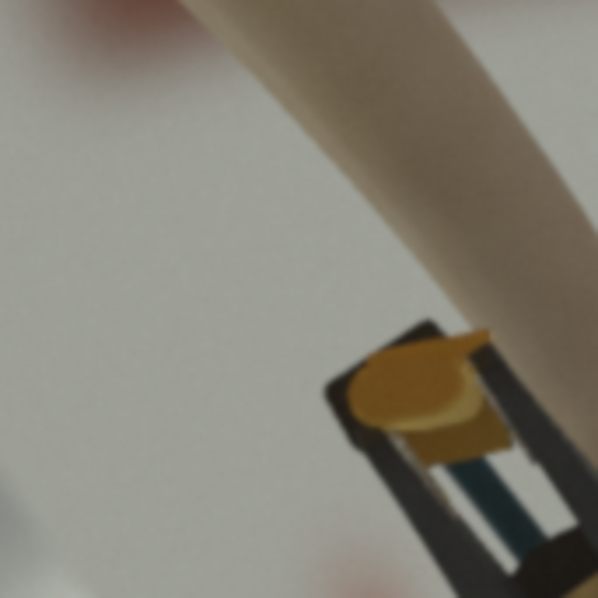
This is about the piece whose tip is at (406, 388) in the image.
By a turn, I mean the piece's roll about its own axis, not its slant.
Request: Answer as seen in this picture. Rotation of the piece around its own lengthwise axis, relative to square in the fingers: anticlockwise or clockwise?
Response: clockwise

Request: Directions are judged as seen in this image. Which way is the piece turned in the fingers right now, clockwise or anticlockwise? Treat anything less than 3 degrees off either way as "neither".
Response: clockwise

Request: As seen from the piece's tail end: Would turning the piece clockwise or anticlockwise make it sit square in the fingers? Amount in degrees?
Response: clockwise, 22 degrees
